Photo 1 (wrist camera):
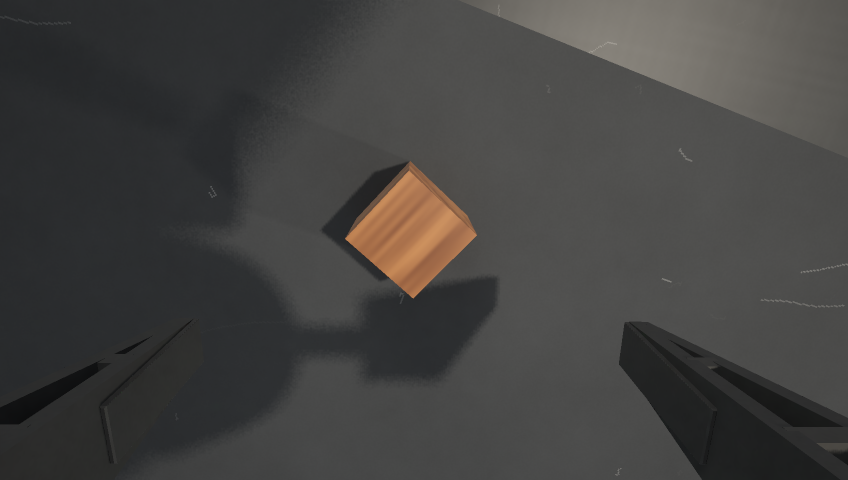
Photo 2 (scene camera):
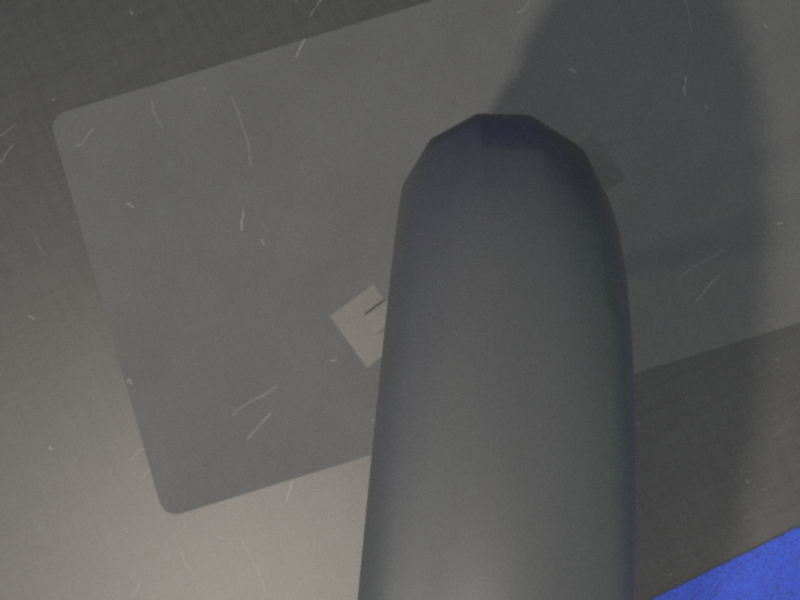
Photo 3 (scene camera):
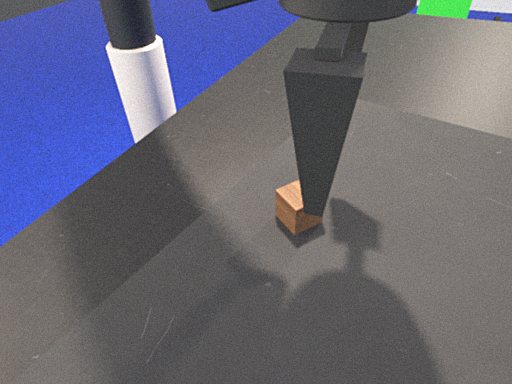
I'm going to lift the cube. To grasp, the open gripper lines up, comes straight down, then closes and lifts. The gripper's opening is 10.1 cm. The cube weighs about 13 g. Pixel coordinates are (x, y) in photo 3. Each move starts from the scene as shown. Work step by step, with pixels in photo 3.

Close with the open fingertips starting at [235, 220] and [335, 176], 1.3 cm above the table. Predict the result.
Way in: clear.
The fingers overlap it by 1.5 cm from their tips.
Width at the pads: 2.7 cm
Once gripped, the pads press on it head-on.
Weight: about 13 g
Center of mass: [299, 206], 1.3 cm horizontally from the middle of where it's gripped
The pads can hold that.
Answer: It's held firmly, and lifts cleanly.

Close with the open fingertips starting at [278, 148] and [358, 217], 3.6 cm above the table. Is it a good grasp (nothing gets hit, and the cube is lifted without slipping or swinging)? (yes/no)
Way in: clear.
Between the pads: nothing. They close 0.7 cm short of it.
Answer: no

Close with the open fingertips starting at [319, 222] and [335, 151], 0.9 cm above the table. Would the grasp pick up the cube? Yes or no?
Way in: clear.
The fingers overlap it by 1.9 cm from their tips.
They only catch its edge, so the first finger pushes it aside.
Answer: No
